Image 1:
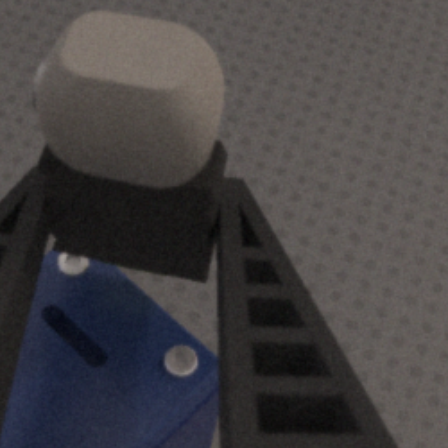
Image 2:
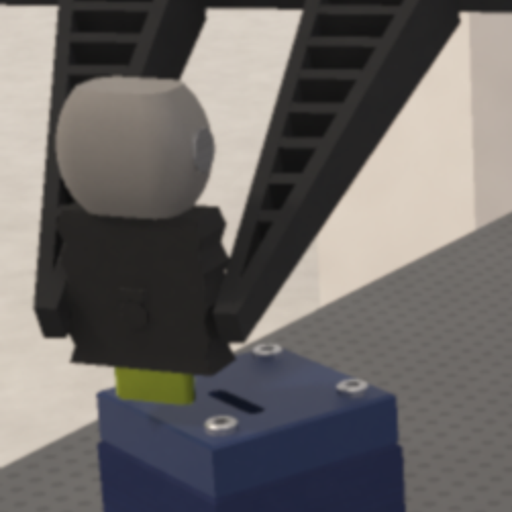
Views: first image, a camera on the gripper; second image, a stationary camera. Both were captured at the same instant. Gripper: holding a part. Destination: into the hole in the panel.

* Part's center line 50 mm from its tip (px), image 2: (132, 108)
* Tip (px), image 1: (135, 263)
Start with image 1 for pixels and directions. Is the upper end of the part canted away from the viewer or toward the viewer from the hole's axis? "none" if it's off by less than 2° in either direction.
none
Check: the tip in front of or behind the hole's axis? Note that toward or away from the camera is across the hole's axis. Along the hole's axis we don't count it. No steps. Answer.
Behind
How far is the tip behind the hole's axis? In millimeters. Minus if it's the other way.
10.5
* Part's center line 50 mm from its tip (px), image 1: (130, 69)
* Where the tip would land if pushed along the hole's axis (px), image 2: (158, 425)
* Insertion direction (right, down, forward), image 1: [-0.07, 0.57, 0.82]
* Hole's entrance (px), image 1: (73, 335)
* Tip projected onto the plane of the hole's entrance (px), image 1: (135, 275)
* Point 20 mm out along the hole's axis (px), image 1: (62, 282)
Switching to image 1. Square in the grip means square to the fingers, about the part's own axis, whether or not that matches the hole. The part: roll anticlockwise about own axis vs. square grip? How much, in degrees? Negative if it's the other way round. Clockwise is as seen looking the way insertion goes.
-9.8
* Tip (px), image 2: (156, 399)
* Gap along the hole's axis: 4.7 mm
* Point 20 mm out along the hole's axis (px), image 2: (228, 292)
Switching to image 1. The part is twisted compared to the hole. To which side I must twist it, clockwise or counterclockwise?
Clockwise
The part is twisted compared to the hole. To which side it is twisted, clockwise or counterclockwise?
Counterclockwise
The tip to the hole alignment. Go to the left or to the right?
Left
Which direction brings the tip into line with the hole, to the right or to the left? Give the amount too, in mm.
Left, 12.1 mm
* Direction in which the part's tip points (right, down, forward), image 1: [-0.07, 0.57, 0.82]
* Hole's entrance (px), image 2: (236, 401)
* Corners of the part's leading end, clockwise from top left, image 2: (116, 398), (124, 393), (196, 400), (188, 405)
